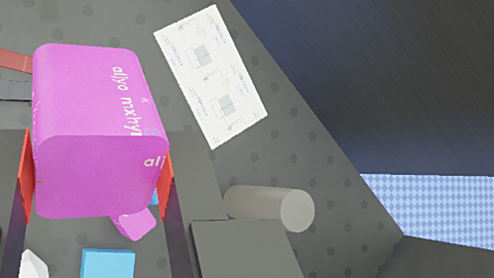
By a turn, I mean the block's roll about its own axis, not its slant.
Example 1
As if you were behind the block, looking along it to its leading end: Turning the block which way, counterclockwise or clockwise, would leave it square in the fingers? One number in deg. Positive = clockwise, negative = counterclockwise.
-6.3
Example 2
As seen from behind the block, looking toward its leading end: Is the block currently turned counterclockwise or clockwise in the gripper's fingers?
clockwise
